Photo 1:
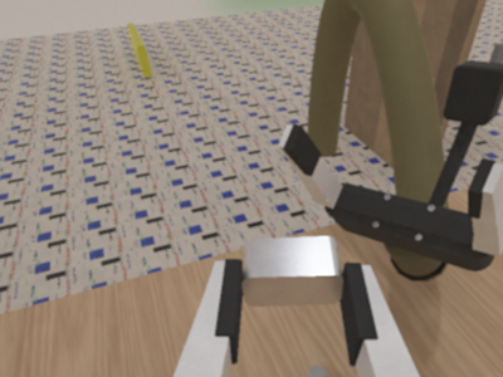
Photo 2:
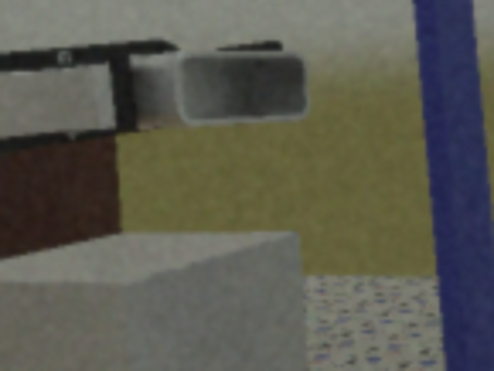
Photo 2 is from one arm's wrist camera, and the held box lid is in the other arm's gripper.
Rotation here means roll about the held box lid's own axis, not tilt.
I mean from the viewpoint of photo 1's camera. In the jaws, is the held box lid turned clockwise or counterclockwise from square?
counterclockwise
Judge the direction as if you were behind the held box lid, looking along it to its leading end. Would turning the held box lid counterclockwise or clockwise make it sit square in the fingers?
clockwise
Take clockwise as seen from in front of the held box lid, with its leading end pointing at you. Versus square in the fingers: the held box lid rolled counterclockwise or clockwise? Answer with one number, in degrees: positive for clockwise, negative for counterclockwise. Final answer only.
5
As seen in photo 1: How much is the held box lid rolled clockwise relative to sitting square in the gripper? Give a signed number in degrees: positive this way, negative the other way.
-5
